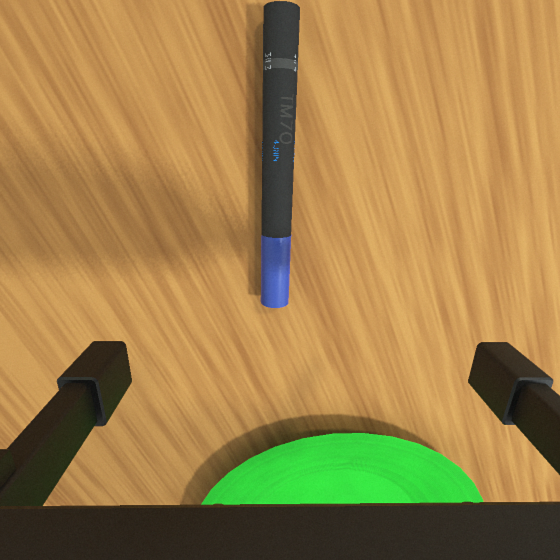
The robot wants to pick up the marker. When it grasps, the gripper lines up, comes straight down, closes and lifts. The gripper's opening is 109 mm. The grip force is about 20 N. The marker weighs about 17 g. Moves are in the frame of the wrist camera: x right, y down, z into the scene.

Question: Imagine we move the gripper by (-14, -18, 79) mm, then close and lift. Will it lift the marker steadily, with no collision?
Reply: No.

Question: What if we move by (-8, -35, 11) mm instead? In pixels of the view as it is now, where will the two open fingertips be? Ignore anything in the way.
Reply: (121, 254) and (432, 257)

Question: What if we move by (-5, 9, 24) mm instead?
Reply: (143, 370) and (424, 371)

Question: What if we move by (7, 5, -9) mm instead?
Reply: (140, 386) and (511, 386)
